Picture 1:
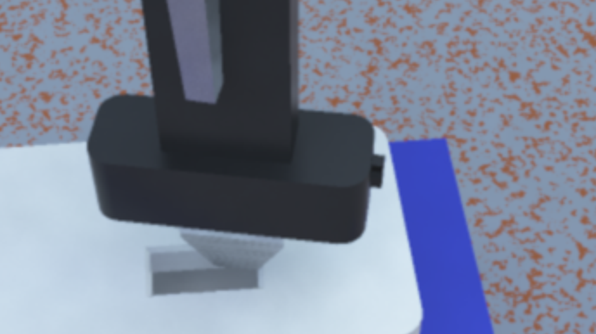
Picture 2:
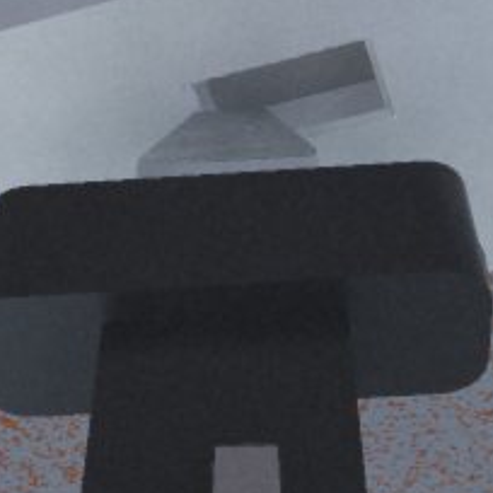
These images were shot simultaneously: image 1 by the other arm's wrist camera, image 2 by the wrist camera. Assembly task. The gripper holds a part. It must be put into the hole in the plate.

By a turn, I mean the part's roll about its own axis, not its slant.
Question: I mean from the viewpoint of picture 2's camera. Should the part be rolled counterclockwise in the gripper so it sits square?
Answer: No
